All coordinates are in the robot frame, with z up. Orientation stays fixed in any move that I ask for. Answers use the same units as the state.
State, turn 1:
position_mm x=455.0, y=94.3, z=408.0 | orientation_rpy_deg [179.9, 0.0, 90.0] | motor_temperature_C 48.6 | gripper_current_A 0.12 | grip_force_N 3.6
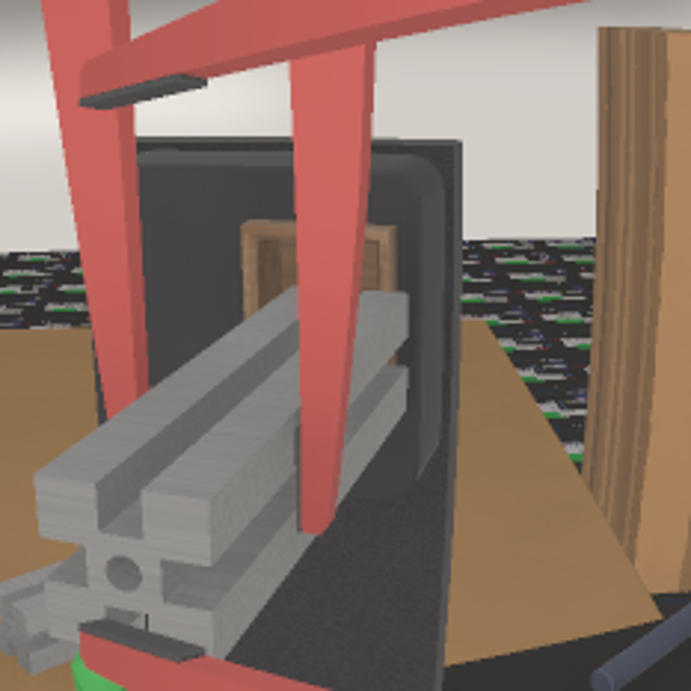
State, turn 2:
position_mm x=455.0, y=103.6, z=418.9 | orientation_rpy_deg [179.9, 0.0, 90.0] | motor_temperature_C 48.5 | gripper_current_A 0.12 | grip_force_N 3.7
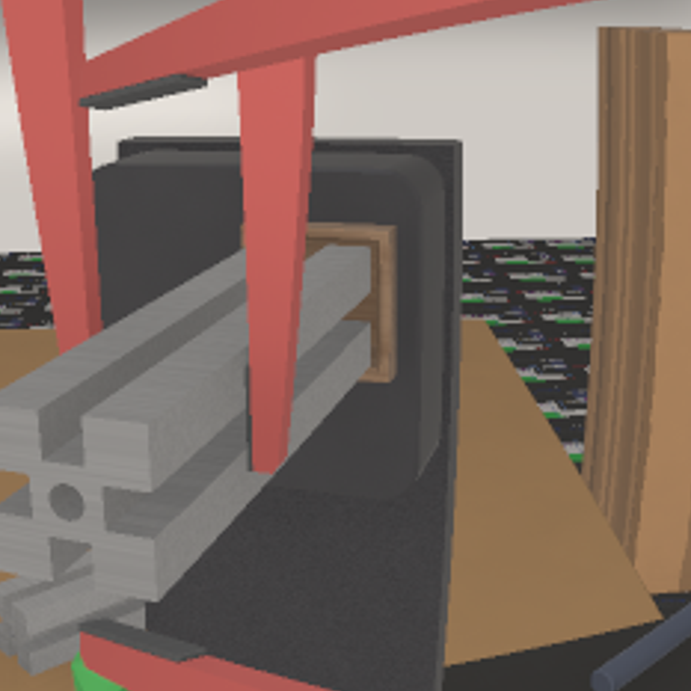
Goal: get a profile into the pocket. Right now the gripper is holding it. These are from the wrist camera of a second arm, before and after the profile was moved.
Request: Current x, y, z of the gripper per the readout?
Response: x=455.0, y=103.6, z=418.9
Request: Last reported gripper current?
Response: 0.12 A
